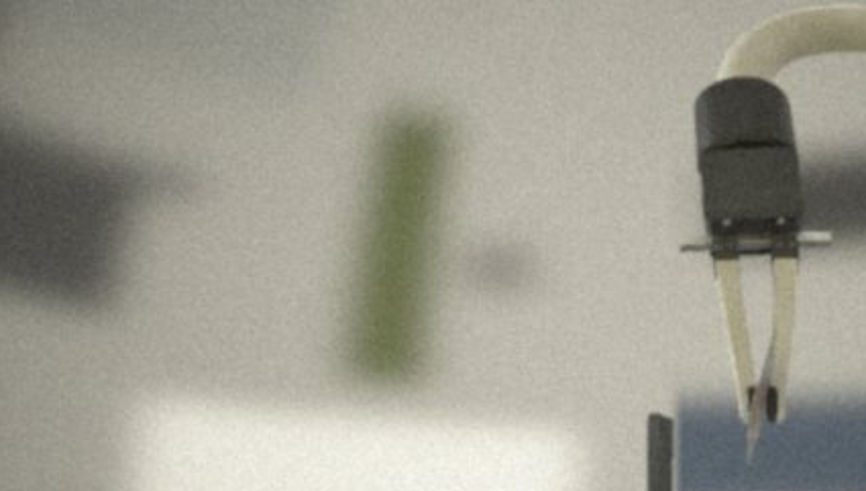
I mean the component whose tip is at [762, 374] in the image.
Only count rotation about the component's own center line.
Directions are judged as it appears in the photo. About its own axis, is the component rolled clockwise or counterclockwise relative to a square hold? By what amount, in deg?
Clockwise, 18°
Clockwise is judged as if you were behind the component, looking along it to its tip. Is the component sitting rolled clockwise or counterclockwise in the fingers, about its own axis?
Counterclockwise
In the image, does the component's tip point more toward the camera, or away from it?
Toward
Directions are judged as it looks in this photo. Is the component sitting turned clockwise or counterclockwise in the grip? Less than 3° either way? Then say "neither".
Clockwise
